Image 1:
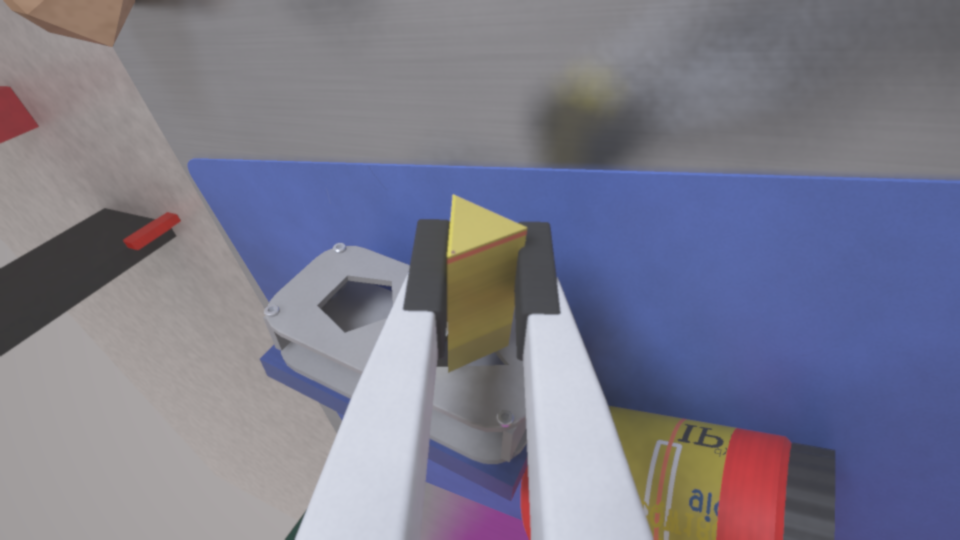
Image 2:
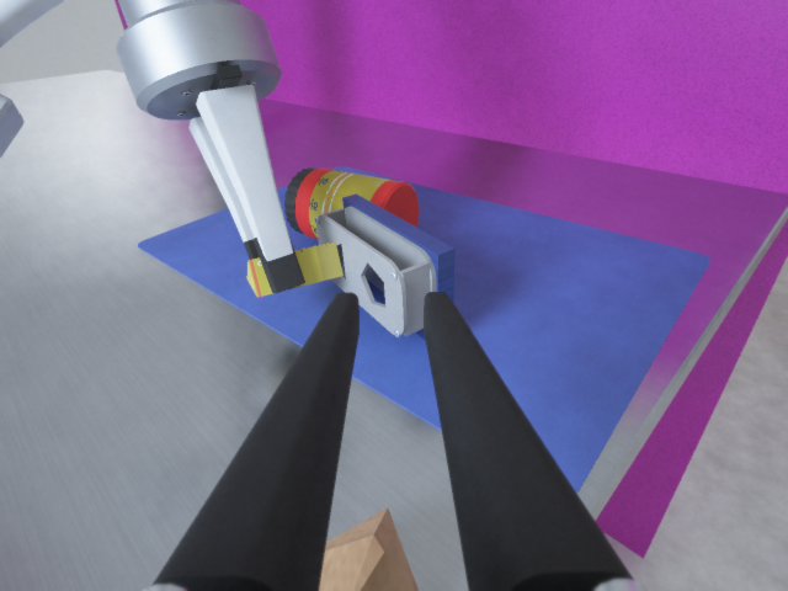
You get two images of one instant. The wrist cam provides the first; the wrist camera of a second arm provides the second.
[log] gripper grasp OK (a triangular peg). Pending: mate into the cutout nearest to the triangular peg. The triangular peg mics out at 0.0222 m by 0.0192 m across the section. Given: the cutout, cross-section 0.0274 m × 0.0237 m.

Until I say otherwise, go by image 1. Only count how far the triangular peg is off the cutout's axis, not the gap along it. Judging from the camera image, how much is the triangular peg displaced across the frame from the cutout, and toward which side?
1 mm toward the right

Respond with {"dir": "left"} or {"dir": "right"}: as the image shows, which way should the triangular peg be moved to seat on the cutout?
{"dir": "left"}

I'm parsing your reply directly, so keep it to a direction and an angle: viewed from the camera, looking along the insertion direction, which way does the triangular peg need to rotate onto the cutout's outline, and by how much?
clockwise 26°

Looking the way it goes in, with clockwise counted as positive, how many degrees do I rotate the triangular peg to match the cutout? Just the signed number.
+26

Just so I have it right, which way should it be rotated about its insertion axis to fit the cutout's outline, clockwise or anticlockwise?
Clockwise

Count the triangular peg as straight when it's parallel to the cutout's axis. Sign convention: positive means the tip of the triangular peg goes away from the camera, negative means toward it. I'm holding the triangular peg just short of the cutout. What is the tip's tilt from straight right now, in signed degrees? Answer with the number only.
6

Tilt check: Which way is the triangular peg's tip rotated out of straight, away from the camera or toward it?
The tip is rotated 6° away from the camera.

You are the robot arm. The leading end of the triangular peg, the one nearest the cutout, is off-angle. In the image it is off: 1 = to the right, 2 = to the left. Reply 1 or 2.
2

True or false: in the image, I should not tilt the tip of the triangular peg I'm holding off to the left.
True

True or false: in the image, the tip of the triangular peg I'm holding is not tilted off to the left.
False
